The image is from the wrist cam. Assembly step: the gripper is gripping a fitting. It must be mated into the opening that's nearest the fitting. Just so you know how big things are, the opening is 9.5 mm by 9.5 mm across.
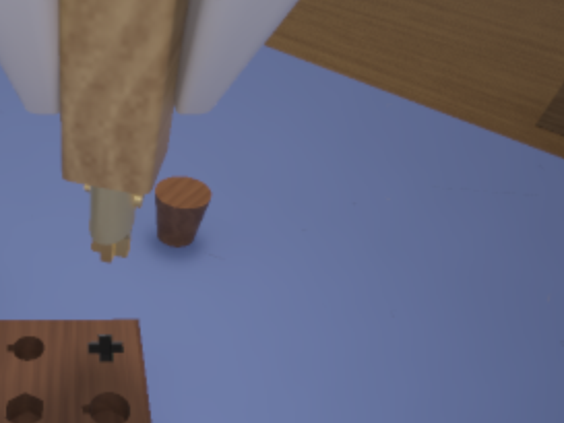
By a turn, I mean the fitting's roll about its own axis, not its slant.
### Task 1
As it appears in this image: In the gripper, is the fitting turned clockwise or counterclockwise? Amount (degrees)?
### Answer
clockwise, 18.3 degrees
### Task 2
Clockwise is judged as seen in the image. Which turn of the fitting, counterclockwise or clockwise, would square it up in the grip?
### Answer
counterclockwise
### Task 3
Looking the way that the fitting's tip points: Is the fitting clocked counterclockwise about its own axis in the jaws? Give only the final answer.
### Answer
no
